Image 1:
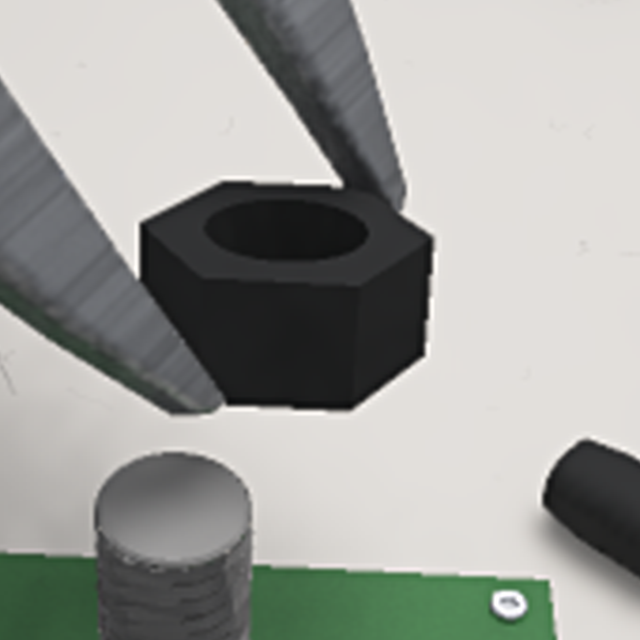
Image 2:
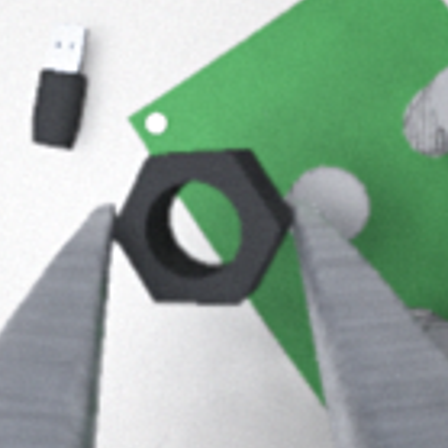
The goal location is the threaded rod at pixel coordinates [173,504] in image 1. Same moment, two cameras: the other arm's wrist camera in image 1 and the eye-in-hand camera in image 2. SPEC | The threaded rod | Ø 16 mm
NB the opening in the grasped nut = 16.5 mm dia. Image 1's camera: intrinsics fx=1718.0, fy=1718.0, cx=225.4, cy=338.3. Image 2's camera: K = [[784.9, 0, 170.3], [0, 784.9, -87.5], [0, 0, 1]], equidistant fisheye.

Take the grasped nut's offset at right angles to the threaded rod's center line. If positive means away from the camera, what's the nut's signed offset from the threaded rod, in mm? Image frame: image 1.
+17.6 mm

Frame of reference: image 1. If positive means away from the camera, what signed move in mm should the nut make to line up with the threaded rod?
-17.6 mm

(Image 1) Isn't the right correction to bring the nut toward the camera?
Yes

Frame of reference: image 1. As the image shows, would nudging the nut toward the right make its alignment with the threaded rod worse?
Yes

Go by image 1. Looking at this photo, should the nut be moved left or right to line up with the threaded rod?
It should be moved left.

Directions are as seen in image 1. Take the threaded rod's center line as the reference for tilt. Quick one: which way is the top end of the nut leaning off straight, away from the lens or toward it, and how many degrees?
Away from the lens, 15°
